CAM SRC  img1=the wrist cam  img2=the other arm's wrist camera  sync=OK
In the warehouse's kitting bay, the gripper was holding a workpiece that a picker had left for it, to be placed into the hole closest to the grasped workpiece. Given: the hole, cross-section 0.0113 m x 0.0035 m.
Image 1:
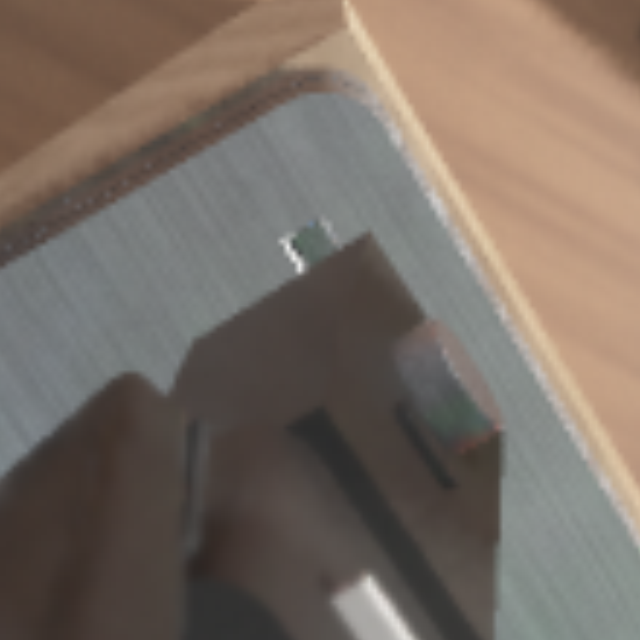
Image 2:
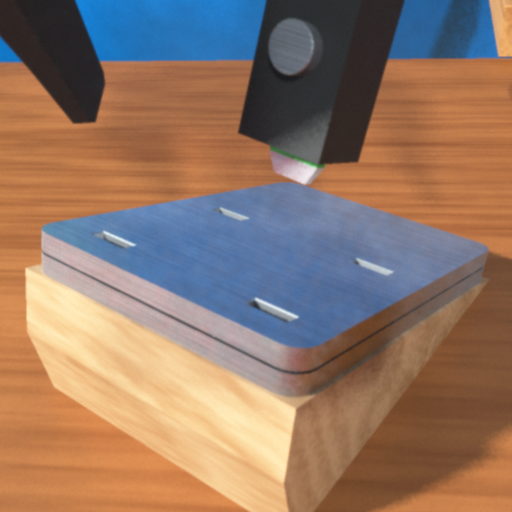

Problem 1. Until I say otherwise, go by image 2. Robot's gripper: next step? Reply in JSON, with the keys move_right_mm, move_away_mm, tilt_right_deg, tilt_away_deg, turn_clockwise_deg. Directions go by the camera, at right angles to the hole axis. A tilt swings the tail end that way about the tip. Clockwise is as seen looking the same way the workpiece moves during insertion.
{"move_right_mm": -0.6, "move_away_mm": 2.0, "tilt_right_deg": -6, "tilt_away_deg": -1, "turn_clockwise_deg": 3}
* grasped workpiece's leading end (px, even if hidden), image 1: (353, 365)
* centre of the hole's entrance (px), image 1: (337, 286)
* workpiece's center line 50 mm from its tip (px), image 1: (297, 593)
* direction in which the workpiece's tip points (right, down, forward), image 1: [0.02, -0.22, 0.98]
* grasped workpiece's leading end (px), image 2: (292, 177)
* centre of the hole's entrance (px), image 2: (270, 309)
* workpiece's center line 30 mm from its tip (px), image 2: (333, 15)
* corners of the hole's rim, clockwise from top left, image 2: (245, 302), (255, 298), (296, 316), (287, 321)
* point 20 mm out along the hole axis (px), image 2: (283, 220)
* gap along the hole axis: 2.94 cm
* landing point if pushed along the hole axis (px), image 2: (273, 314)
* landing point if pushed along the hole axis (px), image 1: (340, 263)
